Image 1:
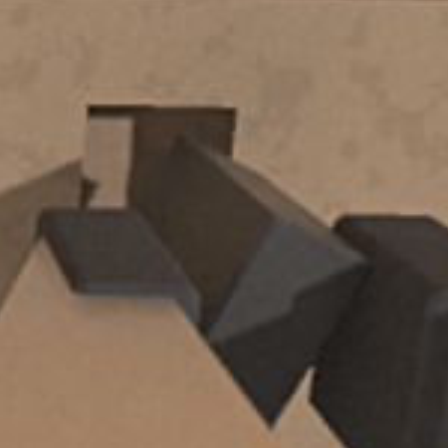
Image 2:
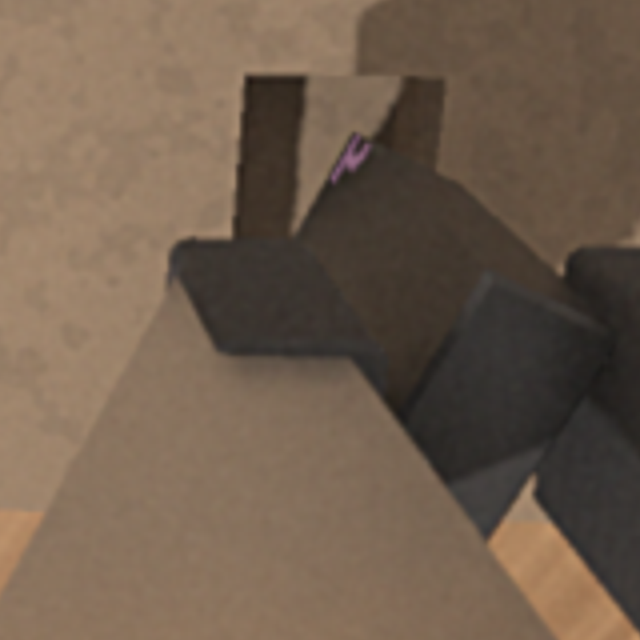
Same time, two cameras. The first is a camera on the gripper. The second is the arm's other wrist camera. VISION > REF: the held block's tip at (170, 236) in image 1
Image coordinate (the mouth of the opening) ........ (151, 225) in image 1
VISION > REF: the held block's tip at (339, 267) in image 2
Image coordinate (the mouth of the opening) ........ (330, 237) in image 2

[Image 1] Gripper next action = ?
Twist the held block 25 degrees counterclockwise, as seen from its rear end. Then slide it straight in.
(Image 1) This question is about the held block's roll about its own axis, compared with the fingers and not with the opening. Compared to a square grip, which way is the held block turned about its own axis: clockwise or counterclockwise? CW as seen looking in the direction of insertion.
Clockwise
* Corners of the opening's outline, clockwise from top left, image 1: (86, 103), (237, 107), (211, 339), (69, 336)
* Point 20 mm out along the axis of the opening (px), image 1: (192, 280)
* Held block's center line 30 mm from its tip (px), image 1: (241, 324)
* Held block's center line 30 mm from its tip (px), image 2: (442, 410)
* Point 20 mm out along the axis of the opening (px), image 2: (386, 308)
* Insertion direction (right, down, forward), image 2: [0.01, -0.32, 0.95]
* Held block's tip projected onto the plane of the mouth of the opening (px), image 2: (322, 244)
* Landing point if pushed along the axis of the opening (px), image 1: (157, 219)
